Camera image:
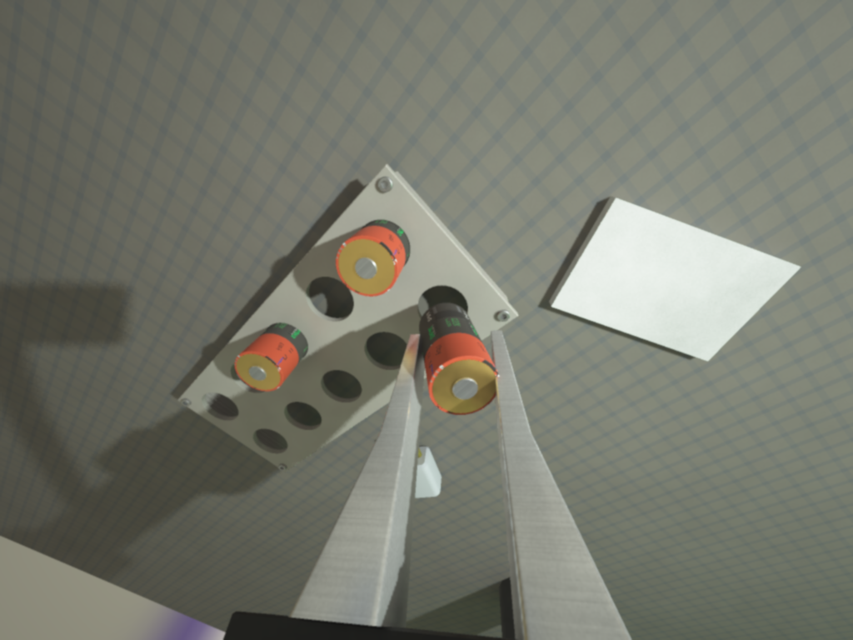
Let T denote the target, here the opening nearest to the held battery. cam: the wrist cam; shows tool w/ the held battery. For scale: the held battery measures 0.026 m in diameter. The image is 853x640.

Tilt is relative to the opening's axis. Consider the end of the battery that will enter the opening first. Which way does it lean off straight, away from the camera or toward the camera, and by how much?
Away from the camera, 5°

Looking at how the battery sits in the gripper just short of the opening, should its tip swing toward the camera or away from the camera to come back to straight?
Its tip should swing 5° toward the camera.

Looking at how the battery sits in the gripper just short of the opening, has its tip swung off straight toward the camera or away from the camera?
Its tip has swung 5° away from the camera.

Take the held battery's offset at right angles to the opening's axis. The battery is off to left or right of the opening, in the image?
Right

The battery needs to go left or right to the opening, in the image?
Left

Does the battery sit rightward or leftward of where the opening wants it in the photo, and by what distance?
Rightward, 2.4 mm

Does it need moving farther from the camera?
No.

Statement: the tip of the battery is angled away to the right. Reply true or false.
false
